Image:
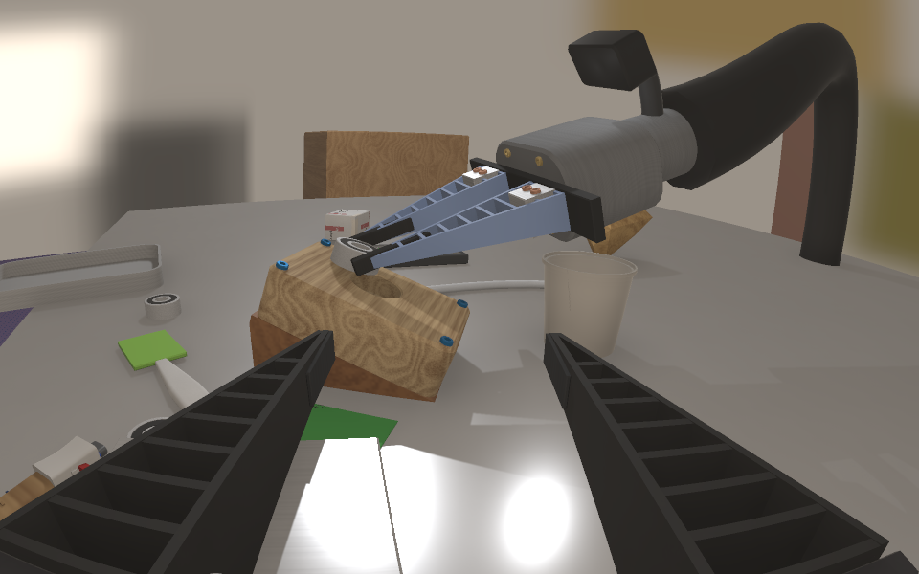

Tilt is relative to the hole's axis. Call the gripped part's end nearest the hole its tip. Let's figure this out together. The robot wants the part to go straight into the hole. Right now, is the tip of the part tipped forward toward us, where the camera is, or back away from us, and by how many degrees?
Forward toward us, 6 degrees.

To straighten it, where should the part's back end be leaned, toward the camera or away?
It should be leaned toward the camera.

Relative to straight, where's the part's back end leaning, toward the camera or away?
It's leaning away from the camera.

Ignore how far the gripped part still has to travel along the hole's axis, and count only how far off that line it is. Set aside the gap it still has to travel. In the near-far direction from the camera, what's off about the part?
It's too far from the camera.

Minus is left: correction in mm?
13.4 mm

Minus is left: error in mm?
-13.4 mm
